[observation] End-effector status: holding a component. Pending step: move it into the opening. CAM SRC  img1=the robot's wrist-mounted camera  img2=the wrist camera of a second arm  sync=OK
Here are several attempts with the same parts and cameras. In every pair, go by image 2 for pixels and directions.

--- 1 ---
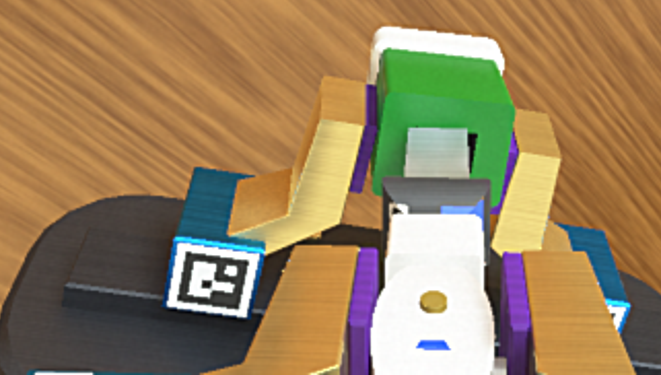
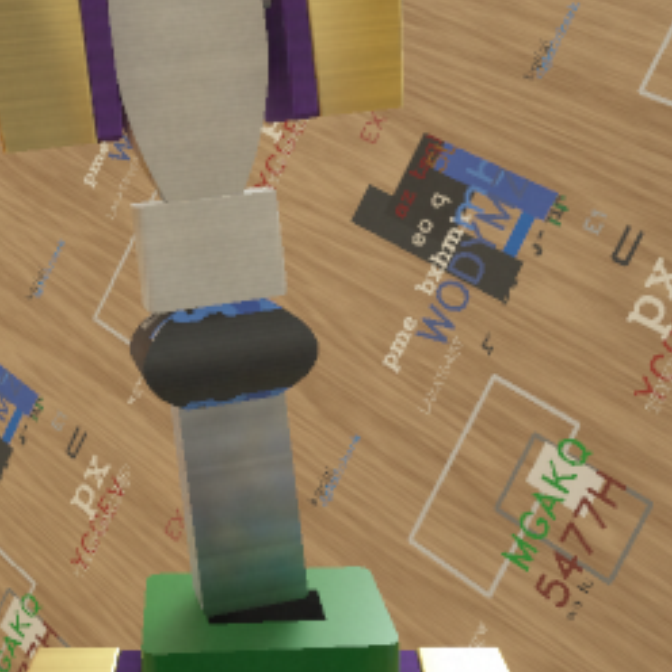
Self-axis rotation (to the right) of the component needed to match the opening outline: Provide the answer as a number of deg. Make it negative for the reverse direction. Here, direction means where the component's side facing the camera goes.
-8

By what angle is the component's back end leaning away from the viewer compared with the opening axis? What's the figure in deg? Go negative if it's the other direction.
0

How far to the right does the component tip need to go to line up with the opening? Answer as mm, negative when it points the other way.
1

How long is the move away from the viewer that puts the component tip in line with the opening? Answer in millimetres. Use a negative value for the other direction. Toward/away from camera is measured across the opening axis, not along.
-1

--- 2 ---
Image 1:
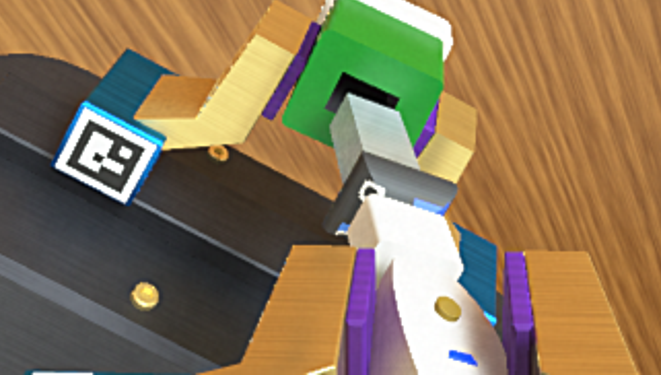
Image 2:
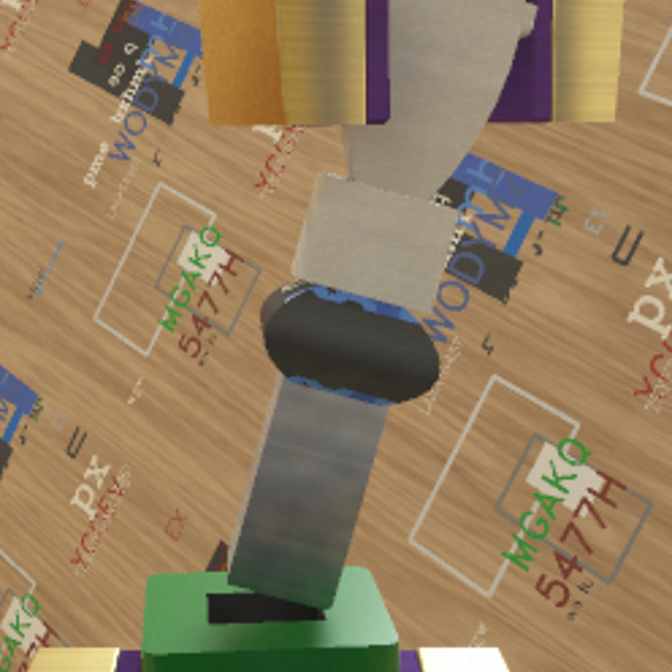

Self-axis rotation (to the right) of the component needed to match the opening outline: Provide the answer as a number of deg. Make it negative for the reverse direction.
2

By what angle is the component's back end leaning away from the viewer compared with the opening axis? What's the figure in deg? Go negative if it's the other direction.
1

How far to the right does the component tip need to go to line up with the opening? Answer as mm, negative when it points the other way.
-1

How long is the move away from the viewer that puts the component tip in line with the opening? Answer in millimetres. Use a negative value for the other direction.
1

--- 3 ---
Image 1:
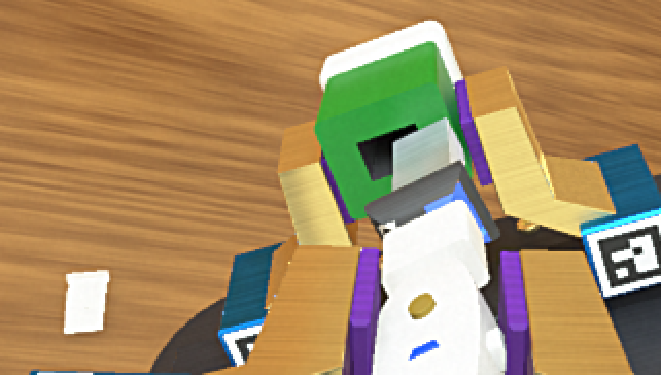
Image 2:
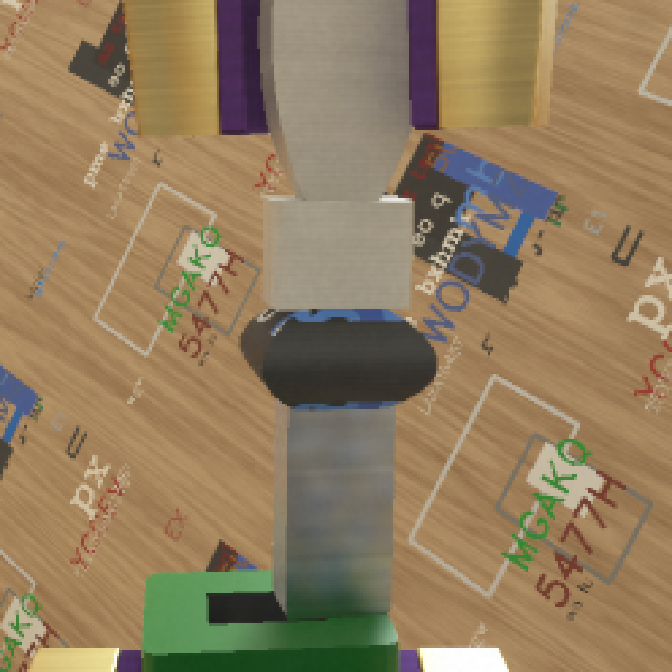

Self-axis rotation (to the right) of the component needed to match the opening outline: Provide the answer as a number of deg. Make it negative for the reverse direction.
-6

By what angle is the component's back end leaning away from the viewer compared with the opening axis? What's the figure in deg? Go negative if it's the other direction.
0

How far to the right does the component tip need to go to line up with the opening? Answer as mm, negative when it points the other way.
-7

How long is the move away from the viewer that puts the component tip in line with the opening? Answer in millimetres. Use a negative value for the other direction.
0

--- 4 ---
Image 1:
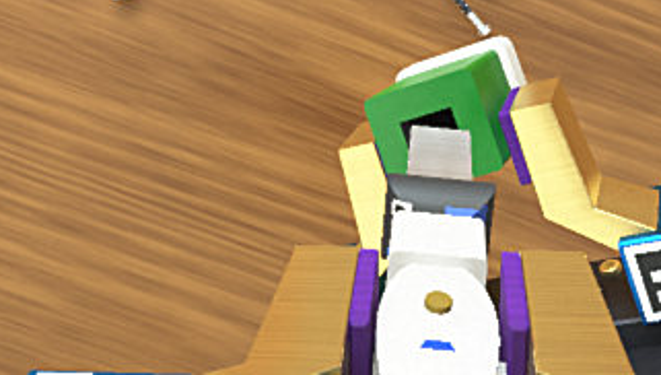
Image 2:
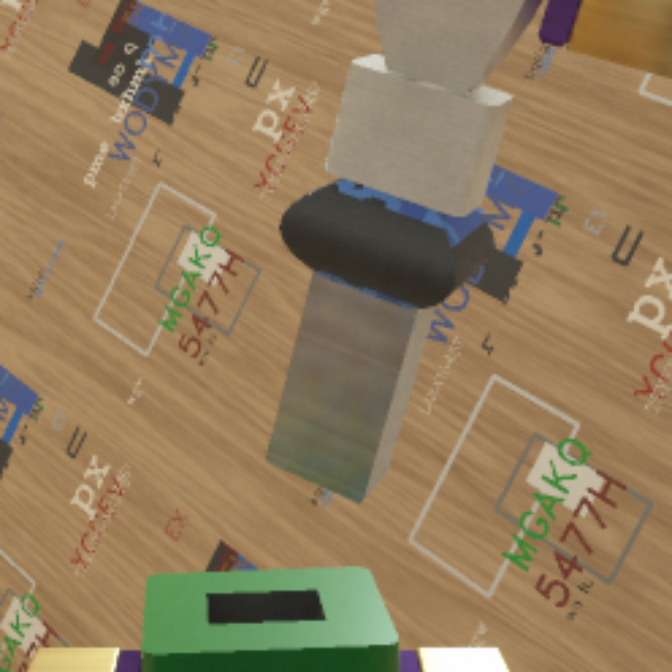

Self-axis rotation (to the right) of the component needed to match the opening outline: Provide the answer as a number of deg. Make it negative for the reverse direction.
28

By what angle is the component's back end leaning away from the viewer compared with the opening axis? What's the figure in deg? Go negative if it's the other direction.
-15

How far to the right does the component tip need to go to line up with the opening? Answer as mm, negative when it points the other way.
-6

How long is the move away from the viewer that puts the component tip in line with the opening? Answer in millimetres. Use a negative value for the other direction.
0

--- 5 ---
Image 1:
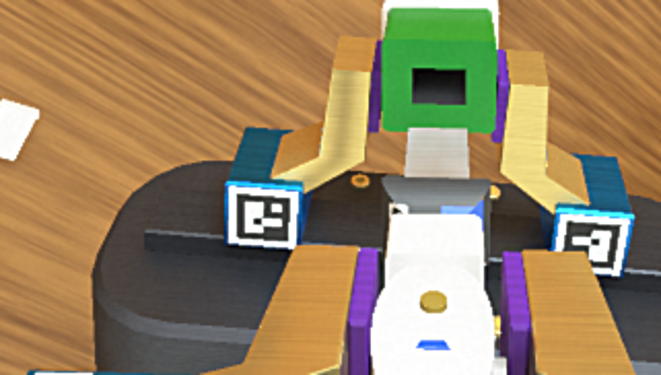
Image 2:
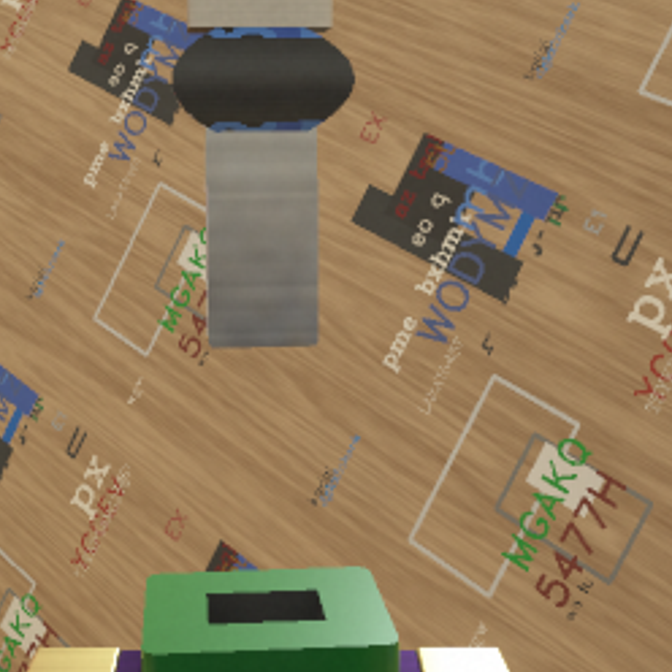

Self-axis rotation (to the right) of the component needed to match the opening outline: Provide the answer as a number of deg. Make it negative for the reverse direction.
0

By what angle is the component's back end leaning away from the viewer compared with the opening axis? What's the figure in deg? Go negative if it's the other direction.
0

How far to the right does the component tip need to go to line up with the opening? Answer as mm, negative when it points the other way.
0

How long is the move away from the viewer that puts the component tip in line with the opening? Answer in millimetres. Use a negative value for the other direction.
0

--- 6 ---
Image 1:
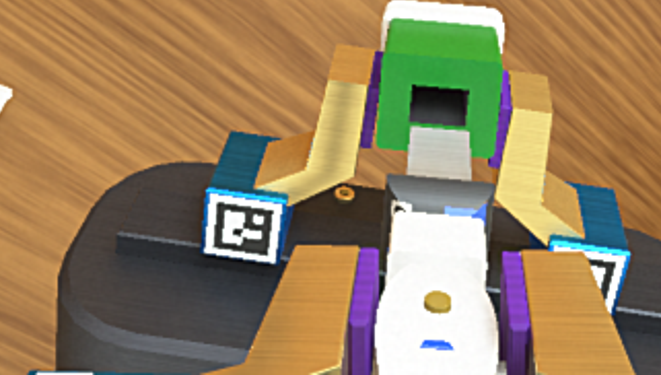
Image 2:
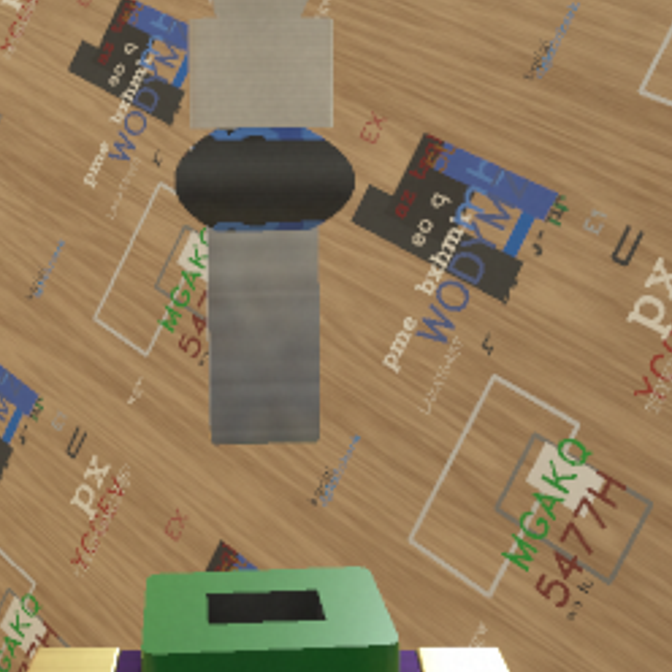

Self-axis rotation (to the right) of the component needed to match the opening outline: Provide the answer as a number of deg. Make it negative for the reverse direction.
0

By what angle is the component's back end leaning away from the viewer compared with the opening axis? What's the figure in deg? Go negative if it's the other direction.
0

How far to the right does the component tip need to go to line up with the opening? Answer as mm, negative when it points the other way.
0

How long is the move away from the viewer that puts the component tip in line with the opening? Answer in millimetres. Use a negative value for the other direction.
0
